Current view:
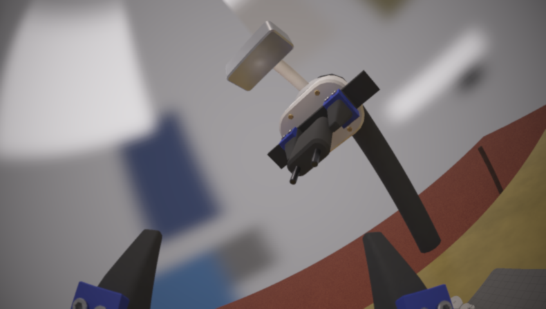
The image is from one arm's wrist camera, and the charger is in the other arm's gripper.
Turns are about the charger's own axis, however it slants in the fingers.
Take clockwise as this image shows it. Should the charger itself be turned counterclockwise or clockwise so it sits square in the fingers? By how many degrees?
4 degrees clockwise
